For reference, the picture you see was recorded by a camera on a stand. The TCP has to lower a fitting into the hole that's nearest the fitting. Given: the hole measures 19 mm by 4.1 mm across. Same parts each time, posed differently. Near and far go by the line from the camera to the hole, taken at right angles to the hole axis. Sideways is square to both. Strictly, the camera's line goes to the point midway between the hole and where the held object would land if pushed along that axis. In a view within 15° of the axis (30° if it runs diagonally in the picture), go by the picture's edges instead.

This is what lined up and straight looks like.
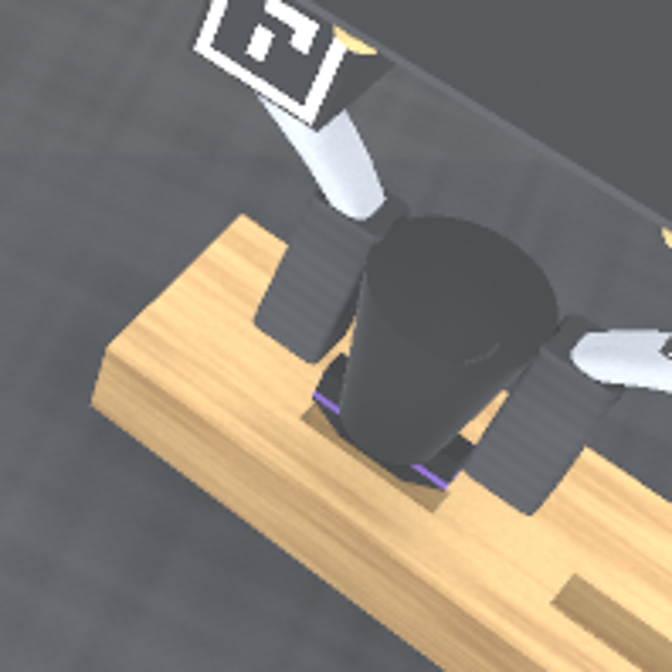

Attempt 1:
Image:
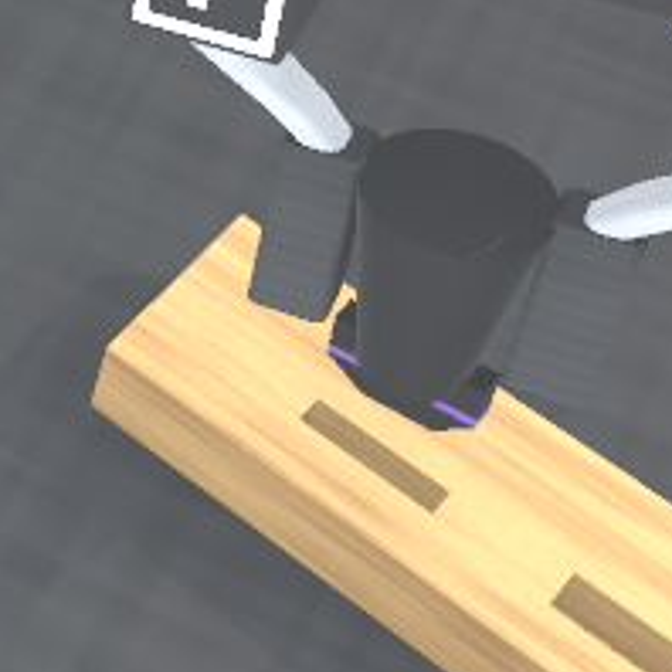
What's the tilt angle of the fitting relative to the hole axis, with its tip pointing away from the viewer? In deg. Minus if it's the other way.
-5
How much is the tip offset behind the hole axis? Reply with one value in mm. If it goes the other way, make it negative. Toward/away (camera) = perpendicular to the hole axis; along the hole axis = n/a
0.0
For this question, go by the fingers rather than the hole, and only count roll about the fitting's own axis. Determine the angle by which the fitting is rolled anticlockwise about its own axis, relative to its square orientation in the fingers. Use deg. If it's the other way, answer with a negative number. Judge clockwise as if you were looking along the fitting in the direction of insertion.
-13
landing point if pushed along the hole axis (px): [374, 455]

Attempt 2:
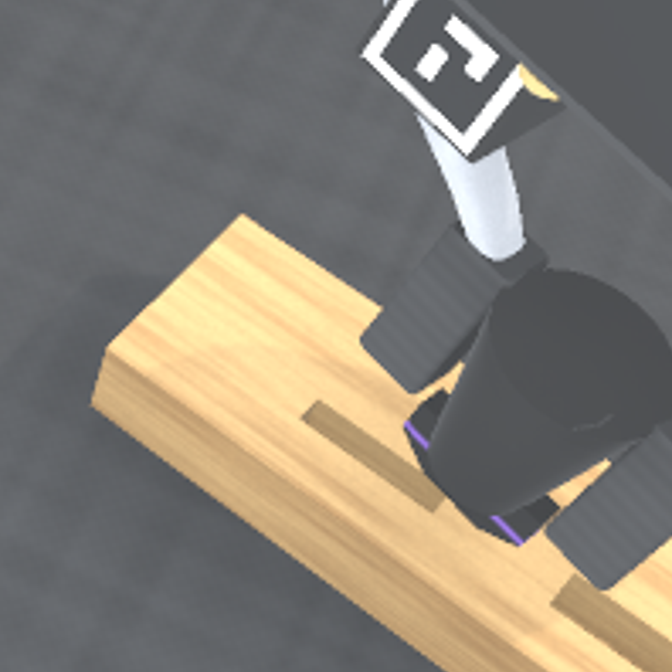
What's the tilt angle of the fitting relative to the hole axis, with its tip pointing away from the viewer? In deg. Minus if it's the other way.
1
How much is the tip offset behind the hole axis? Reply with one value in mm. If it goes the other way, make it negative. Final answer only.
-1.5
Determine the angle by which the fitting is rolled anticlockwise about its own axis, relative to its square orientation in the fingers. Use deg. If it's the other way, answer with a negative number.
0
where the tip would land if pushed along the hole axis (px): [446, 506]

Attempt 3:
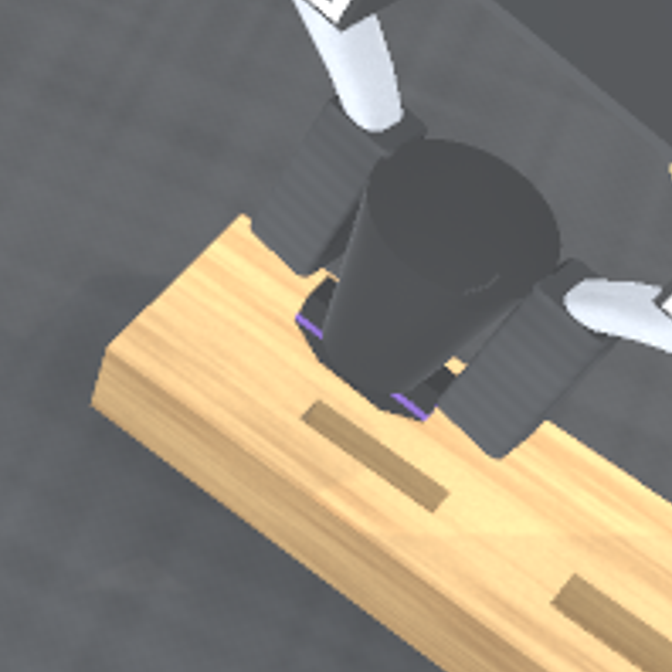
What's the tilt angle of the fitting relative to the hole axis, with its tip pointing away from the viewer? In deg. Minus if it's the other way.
1
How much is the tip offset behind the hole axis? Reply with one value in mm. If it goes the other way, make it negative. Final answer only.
1.1
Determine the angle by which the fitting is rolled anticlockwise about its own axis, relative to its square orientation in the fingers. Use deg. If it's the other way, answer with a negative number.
6
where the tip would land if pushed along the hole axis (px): [331, 425]

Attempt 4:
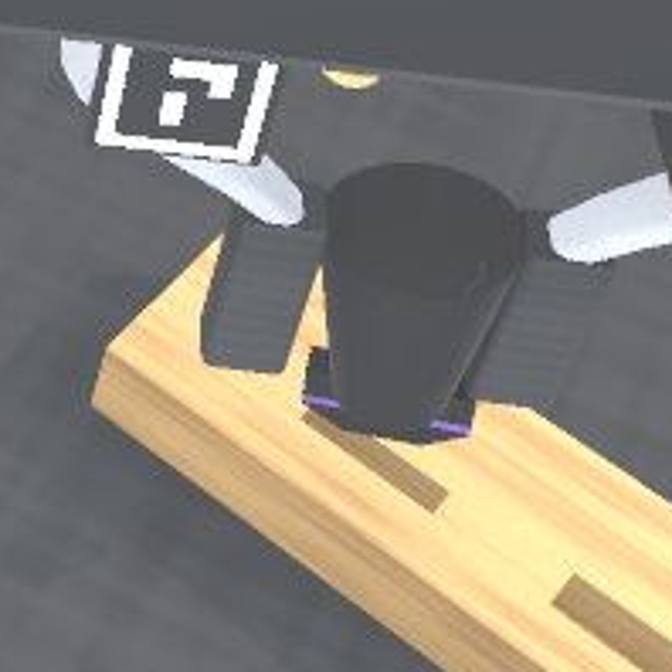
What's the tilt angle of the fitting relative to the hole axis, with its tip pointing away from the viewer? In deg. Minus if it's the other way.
-1
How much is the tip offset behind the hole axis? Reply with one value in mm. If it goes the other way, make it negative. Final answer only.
-4.0
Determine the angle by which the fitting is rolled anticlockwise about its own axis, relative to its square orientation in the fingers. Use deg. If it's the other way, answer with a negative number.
-11
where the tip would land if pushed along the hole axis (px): [357, 477]

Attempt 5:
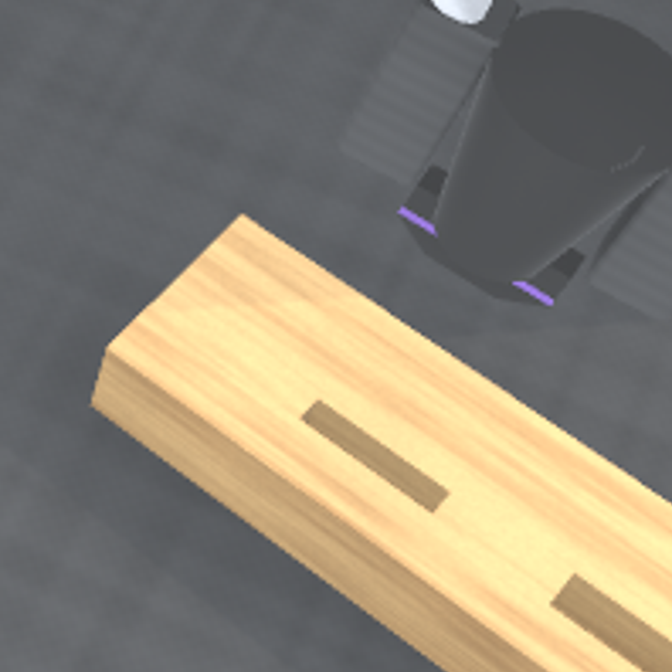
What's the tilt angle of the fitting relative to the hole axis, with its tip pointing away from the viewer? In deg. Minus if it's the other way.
3
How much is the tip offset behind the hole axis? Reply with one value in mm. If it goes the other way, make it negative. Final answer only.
8.4
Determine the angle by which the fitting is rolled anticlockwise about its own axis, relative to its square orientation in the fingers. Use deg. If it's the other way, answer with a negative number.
-5
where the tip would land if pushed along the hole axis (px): [394, 403]

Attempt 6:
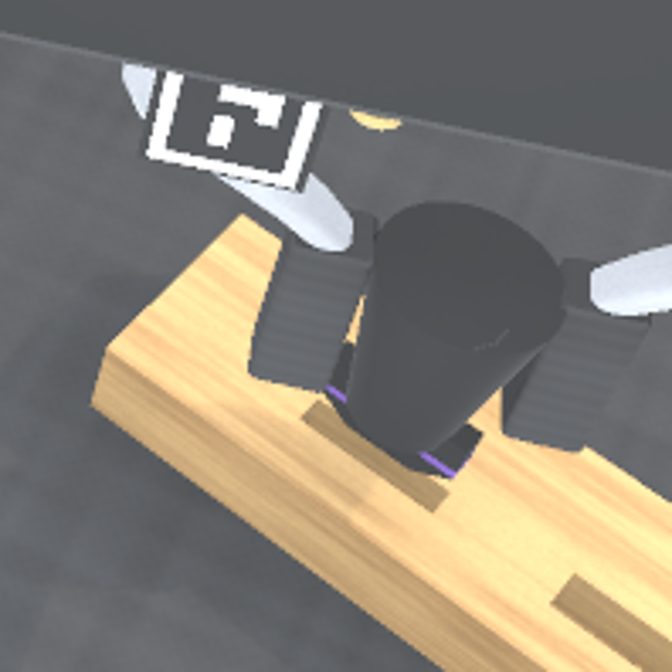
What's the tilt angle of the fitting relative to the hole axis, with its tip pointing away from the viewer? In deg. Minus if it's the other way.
0
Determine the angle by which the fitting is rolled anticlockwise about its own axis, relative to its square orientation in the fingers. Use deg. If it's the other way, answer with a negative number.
-27
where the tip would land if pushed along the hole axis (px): [375, 455]

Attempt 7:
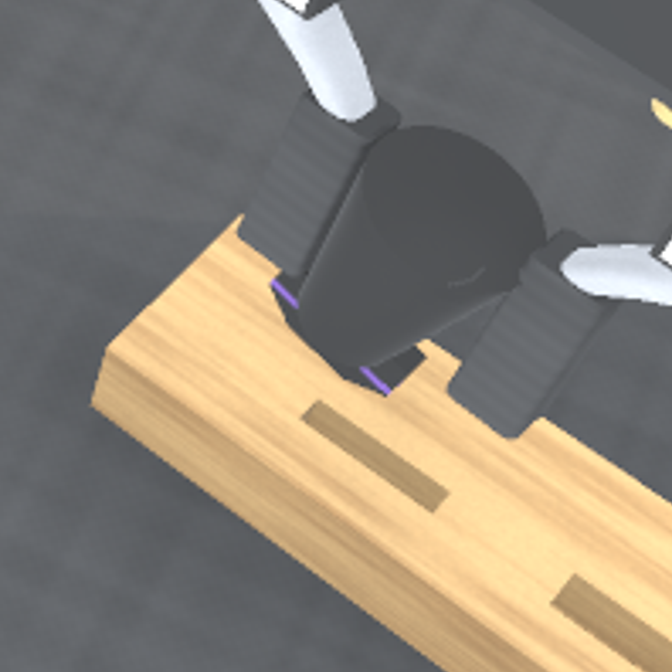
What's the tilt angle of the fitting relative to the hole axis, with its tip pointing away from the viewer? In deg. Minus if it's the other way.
3
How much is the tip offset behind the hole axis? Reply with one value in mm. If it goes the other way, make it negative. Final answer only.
3.6
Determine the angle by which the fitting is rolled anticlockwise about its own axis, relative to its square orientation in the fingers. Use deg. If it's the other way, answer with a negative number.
0
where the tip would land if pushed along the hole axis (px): [299, 393]
